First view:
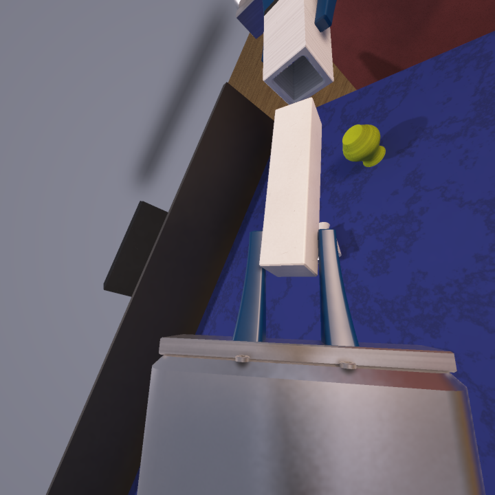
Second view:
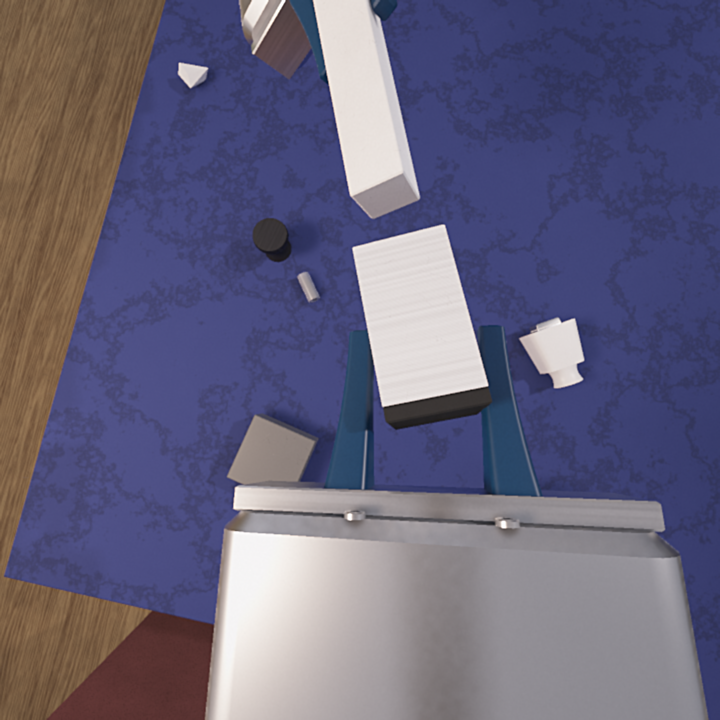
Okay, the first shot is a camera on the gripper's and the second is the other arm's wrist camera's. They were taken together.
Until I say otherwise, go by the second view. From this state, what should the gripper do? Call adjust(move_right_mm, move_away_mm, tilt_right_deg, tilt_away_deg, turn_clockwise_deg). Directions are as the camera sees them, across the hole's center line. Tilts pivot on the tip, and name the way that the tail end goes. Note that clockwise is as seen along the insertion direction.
adjust(0.1, 0.3, -1, 6, -16)
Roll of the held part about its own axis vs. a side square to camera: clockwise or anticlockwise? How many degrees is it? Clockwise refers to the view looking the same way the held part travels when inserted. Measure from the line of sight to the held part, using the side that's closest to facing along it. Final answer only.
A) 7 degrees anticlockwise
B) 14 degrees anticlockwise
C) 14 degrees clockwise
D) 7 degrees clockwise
C
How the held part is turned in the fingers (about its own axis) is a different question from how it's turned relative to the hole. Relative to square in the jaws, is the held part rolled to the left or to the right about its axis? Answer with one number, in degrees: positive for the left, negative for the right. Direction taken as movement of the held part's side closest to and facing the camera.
-20
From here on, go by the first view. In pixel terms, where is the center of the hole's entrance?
(298, 81)
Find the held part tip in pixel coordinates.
(299, 117)
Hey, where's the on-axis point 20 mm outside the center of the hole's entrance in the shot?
(299, 113)
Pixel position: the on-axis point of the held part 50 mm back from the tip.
(293, 206)
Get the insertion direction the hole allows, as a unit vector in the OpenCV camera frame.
[0.03, -0.97, 0.26]
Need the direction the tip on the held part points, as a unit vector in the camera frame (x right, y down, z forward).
[0.12, -0.94, 0.32]
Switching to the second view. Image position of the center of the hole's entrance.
(400, 258)
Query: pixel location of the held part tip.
(386, 198)
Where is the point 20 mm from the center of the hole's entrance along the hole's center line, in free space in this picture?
(388, 205)
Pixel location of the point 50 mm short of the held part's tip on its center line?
(360, 70)
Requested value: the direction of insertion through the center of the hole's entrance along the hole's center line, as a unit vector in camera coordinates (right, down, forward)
[0.17, 0.95, -0.27]
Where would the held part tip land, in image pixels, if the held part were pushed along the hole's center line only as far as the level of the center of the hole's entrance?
(400, 258)
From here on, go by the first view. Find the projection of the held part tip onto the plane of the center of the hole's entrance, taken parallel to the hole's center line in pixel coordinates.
(298, 80)
